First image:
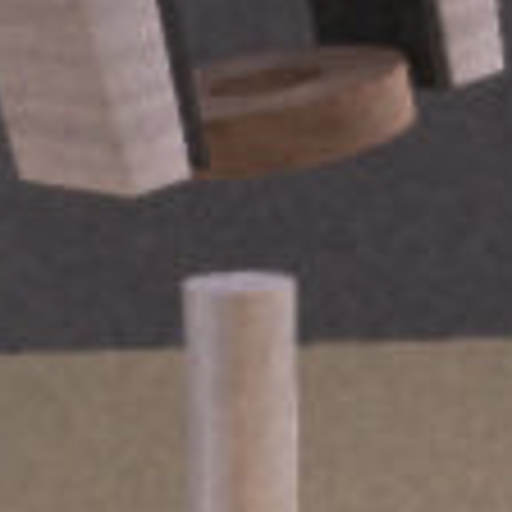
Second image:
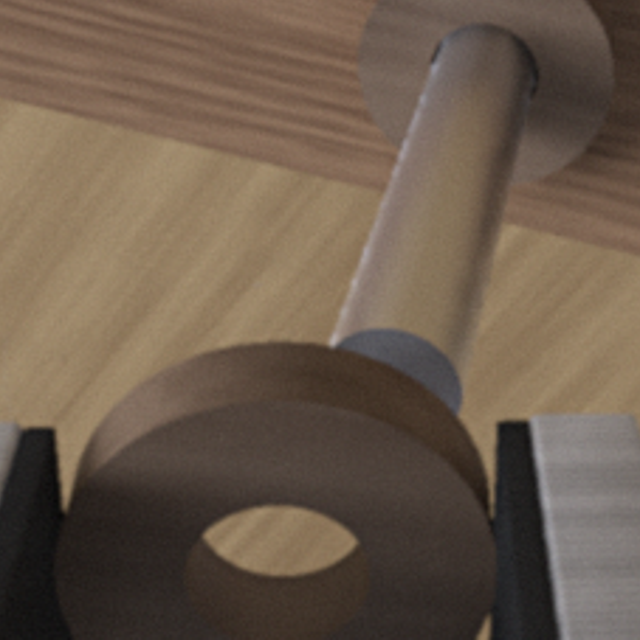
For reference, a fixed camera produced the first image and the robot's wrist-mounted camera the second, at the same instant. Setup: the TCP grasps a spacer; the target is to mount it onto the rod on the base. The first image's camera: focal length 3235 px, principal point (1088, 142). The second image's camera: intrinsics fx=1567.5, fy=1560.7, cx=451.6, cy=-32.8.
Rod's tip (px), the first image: (239, 282)
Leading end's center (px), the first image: (276, 140)
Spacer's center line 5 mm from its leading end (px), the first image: (266, 88)
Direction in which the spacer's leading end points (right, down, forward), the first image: [0.12, 0.96, 0.26]
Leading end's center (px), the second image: (283, 509)
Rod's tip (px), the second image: (390, 389)
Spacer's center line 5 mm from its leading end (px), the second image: (278, 569)
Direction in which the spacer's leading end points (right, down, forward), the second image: [-0.04, -0.39, 0.92]
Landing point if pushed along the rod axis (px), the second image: (328, 384)
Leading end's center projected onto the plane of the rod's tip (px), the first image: (278, 276)

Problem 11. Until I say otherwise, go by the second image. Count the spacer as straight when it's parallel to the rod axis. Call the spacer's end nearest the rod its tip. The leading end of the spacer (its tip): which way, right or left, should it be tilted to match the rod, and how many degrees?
Right, 11°

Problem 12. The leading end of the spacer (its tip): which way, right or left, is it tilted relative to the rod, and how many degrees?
Left, 11°

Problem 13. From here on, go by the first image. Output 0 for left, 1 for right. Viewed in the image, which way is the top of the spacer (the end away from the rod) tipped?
0
